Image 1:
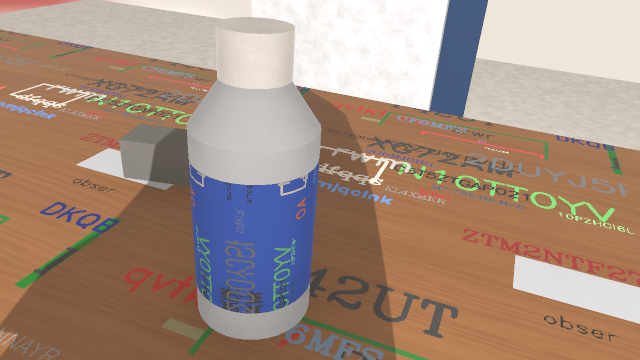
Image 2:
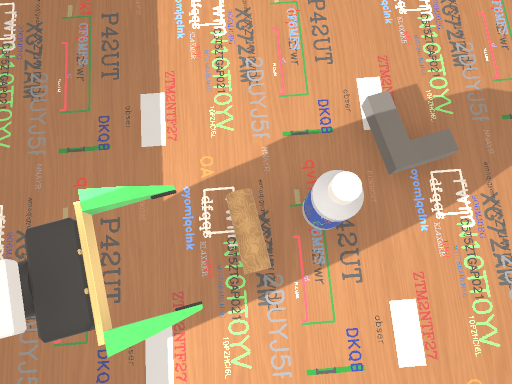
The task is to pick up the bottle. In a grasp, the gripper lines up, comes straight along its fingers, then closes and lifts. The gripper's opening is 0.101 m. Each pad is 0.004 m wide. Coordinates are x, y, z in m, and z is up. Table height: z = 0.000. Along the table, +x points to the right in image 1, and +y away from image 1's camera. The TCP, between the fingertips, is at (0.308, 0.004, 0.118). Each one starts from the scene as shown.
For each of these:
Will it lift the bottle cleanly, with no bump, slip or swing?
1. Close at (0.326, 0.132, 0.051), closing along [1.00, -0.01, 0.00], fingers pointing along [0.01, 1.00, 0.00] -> No.
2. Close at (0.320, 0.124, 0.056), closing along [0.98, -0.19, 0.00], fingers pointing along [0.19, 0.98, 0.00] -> No.
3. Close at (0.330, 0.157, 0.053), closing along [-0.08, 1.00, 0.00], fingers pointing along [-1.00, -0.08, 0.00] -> Yes.
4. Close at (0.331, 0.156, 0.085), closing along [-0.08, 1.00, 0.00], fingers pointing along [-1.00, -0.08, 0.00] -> Yes.
